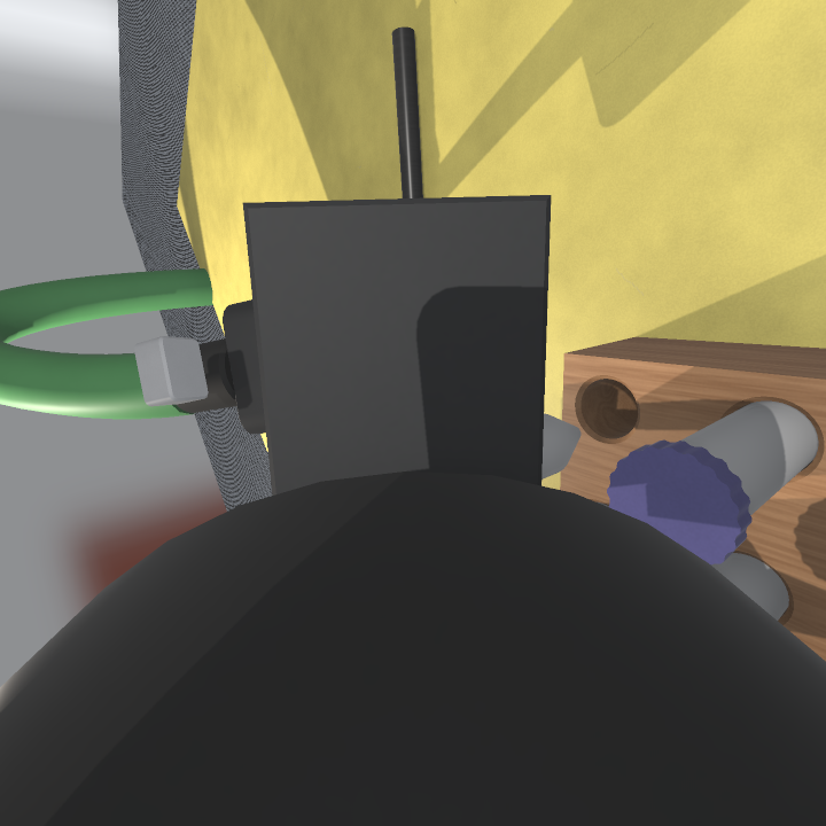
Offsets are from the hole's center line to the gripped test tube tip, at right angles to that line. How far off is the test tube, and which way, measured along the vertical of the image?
4 mm toward the bottom
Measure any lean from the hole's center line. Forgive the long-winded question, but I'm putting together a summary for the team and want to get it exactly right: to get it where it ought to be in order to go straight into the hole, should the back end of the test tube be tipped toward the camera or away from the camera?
Away
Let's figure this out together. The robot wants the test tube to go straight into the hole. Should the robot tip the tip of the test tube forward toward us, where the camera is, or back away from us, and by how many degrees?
Forward toward us, 4 degrees.
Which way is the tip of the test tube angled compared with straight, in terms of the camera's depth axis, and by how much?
Away from the camera, 4°
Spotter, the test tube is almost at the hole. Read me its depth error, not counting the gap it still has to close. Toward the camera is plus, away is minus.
-12 mm
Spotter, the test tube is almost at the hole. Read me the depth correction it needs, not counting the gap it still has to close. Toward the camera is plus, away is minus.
+12 mm
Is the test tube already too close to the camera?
No
